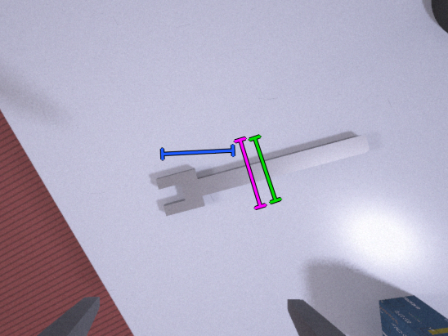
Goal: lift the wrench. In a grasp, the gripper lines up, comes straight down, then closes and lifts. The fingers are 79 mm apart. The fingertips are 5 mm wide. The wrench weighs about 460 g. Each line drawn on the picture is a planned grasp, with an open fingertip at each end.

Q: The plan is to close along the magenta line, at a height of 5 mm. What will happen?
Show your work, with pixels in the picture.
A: Open fingertips: [240, 139] and [260, 206]
Way in: clear.
The fingers overlap it by 6 mm from their tips.
Width at the pads: 19 mm
Once gripped, the pads press on it head-on.
Weight: about 460 g
Center of mass: [252, 172], 3 mm horizontally from the middle of where it's gripped
The pads can hold that.
Answer: It's held firmly, and lifts cleanly.
